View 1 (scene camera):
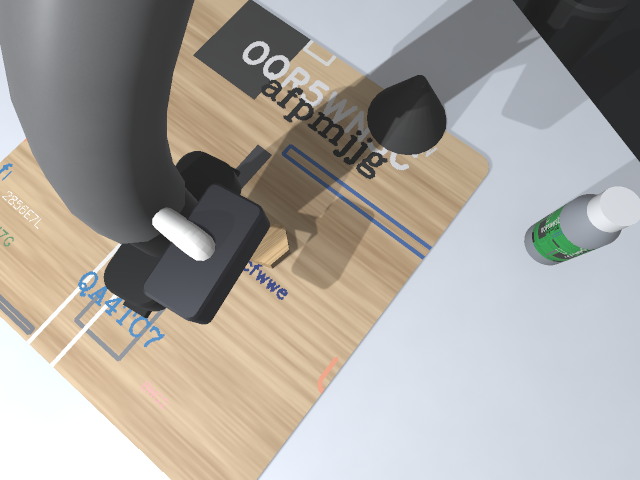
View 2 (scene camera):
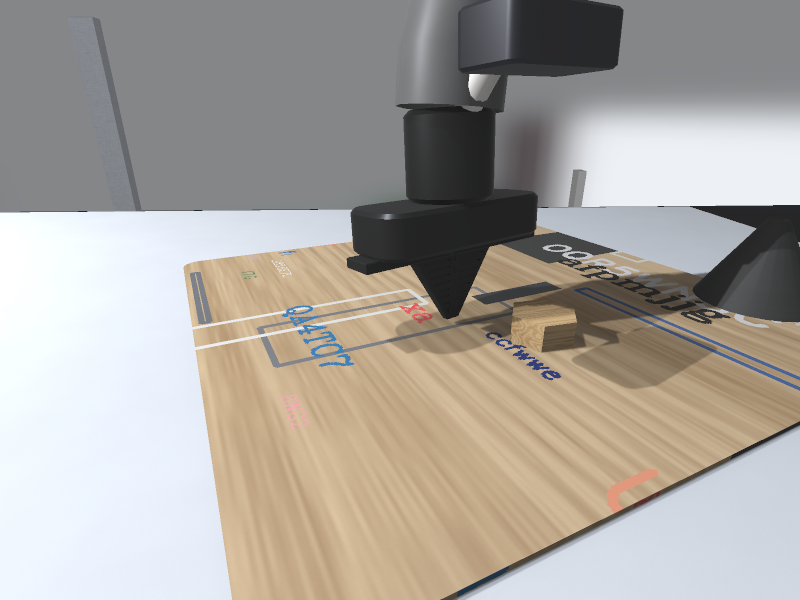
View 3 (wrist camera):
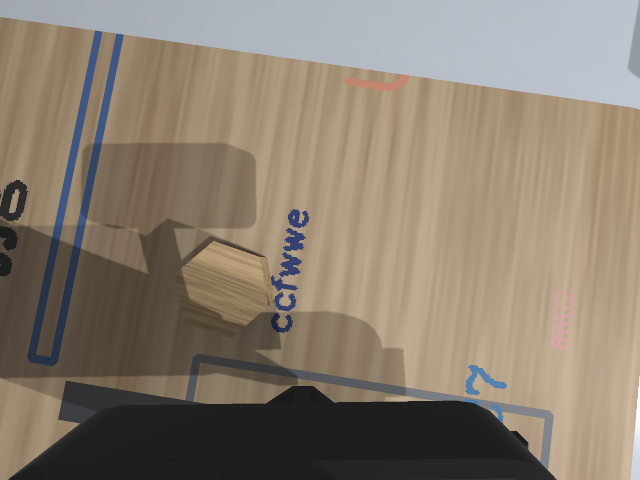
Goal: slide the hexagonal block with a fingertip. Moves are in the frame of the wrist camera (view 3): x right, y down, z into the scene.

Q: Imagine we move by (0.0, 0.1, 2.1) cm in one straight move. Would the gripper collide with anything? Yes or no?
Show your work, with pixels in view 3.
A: Path of the gripper's tip: (302, 390) to (305, 372)
Height above the table: 0.4 cm to -1.6 cm
After 0.4 cm, a finger hits the table at (303, 391).
Answer: Yes
